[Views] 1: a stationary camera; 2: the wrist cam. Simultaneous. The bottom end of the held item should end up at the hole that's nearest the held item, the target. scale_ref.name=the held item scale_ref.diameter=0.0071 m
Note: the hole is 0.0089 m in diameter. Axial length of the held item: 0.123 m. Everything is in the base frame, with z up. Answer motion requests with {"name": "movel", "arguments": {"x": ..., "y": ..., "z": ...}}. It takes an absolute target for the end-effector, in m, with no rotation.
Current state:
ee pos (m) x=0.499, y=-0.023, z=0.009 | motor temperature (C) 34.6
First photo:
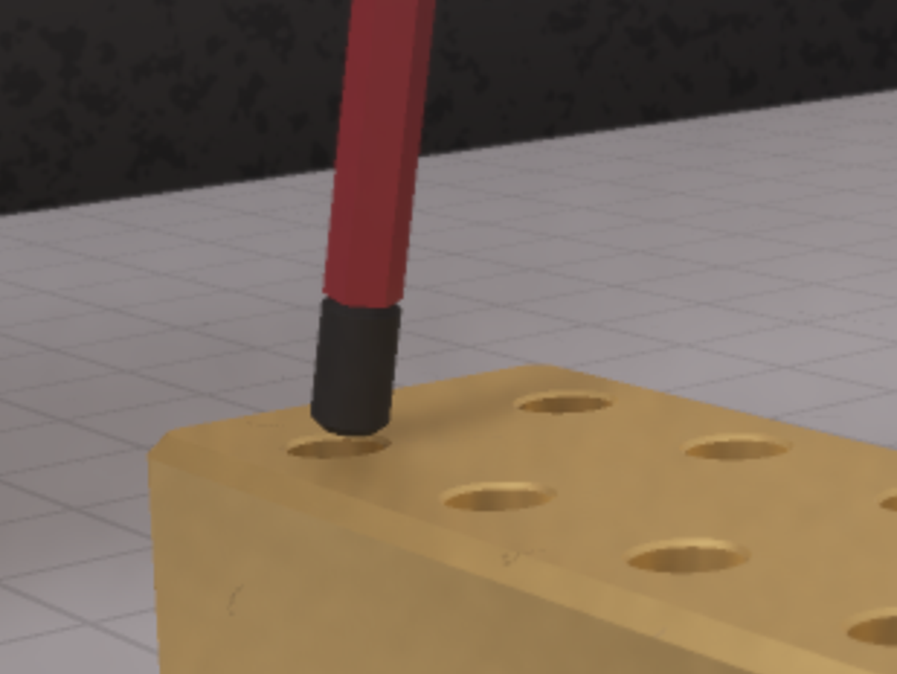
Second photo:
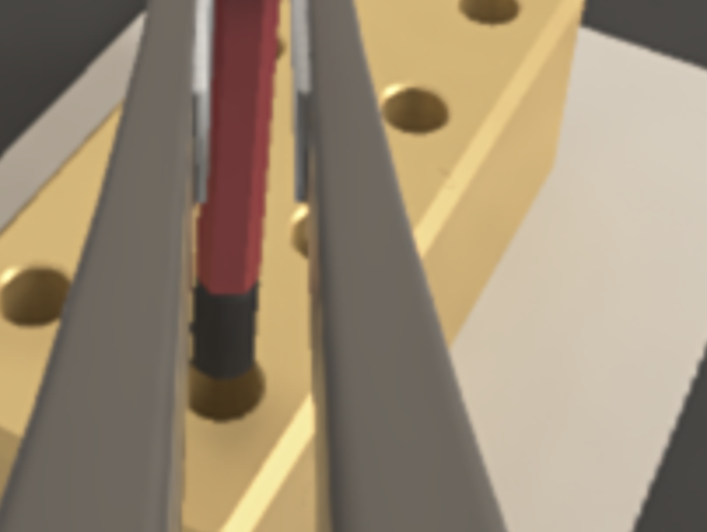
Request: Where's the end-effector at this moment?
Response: x=0.499, y=-0.023, z=0.009
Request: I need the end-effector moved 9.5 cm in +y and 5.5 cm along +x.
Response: {"name": "movel", "arguments": {"x": 0.554, "y": 0.072, "z": 0.009}}
